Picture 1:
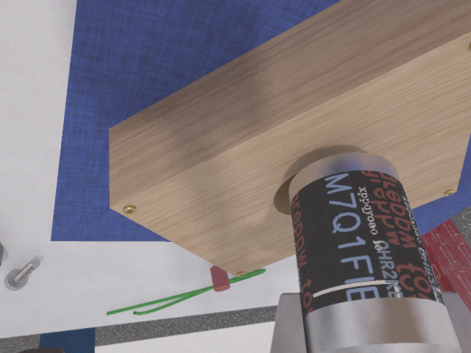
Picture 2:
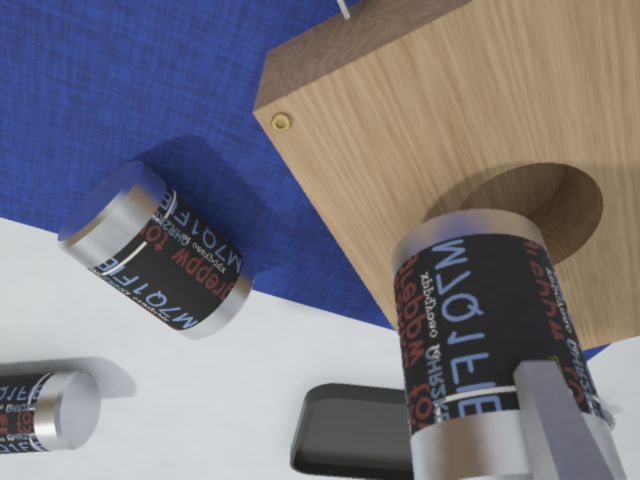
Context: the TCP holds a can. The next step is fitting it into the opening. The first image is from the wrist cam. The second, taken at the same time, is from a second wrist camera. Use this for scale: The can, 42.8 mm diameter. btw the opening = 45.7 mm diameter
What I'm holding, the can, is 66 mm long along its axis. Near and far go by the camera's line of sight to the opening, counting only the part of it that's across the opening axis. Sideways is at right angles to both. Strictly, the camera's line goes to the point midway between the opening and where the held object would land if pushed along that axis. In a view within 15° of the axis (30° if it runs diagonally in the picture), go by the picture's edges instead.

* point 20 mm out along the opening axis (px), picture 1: (335, 226)
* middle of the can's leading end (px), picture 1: (340, 182)
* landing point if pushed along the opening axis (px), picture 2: (455, 226)
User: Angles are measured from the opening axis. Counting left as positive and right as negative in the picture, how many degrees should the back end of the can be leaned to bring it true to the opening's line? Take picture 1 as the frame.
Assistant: -11°
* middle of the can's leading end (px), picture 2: (463, 250)
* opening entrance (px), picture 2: (524, 225)
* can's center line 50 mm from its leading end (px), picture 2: (502, 426)
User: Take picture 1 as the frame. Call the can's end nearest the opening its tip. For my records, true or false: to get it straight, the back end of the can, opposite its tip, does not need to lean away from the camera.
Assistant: False
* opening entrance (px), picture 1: (319, 190)
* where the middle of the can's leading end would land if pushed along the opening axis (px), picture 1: (330, 162)
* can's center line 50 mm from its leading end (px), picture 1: (369, 309)
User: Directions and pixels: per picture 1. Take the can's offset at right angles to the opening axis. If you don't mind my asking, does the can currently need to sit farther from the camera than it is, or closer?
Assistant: farther
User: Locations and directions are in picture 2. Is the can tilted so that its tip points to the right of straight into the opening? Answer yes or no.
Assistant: yes
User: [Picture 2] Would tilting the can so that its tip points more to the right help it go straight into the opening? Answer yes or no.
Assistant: no
